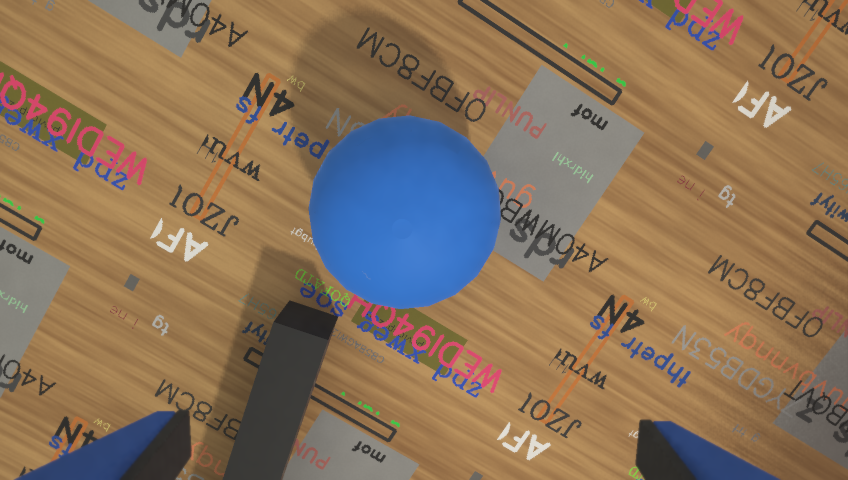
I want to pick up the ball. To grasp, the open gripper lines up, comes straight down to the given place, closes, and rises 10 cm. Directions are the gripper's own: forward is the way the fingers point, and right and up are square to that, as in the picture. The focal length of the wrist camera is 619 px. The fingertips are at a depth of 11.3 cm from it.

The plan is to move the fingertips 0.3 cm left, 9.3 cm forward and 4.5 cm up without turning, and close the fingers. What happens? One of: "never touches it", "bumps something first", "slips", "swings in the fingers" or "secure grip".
slips

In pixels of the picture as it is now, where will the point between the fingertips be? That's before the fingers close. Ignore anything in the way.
(411, 158)
